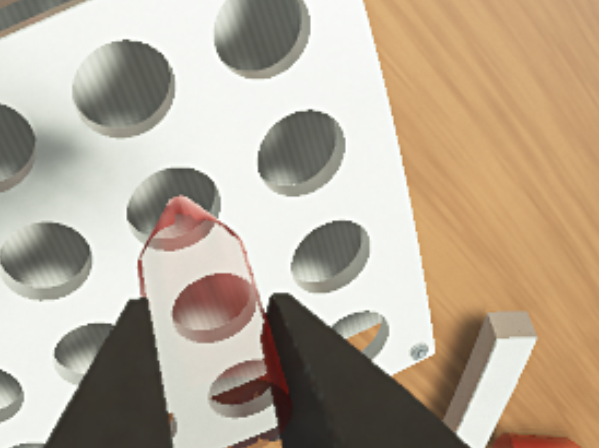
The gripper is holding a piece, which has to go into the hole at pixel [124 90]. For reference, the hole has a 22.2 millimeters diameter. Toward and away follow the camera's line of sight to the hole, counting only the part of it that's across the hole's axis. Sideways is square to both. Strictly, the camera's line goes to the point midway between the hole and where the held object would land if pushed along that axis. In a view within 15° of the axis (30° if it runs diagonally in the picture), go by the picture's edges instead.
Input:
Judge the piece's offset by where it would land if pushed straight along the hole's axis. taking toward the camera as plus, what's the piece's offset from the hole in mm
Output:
-14.1 mm
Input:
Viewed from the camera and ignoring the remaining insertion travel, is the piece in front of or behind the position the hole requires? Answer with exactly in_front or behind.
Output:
behind
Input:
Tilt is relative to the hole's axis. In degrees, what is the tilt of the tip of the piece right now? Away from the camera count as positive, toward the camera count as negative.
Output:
-4°
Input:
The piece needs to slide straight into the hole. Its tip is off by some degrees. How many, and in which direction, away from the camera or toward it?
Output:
4 degrees, toward the camera.
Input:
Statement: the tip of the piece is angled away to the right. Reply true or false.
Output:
true
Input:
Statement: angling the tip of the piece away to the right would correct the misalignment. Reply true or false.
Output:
false
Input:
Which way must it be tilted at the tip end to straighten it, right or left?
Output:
left
